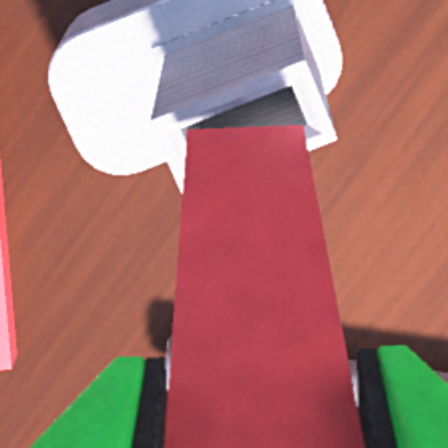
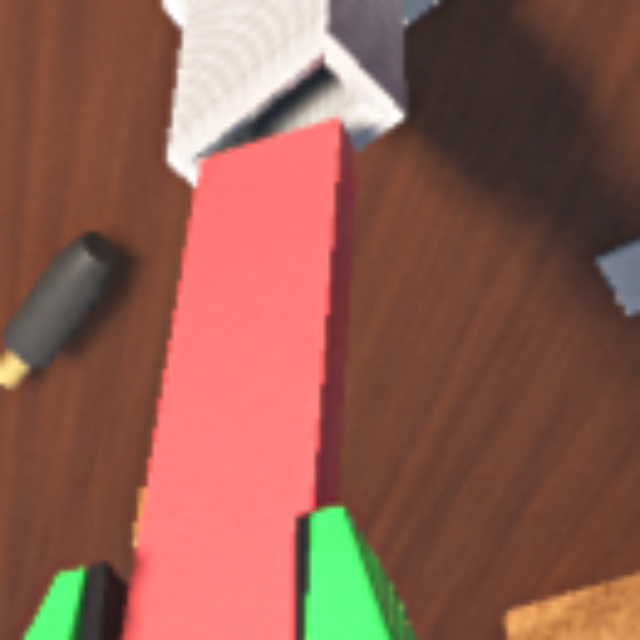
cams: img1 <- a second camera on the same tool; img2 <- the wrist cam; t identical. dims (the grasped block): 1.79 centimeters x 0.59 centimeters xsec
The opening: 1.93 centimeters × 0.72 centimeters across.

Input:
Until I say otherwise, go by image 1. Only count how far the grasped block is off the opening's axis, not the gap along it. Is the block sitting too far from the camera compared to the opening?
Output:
Yes

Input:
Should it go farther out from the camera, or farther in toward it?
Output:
Farther in toward the camera, 0.6 mm.

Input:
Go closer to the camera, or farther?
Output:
Closer.

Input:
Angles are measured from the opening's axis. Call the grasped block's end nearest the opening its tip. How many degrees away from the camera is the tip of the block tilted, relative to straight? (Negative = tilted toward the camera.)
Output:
-3°

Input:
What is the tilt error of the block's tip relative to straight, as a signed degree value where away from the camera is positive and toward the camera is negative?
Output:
-3°

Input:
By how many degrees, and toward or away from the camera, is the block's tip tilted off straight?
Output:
3 degrees, toward the camera.

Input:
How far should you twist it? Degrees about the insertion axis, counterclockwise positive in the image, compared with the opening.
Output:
+21

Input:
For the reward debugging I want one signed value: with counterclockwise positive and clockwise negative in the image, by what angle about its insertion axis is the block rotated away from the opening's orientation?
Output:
-21°

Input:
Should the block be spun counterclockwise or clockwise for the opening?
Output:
Counterclockwise
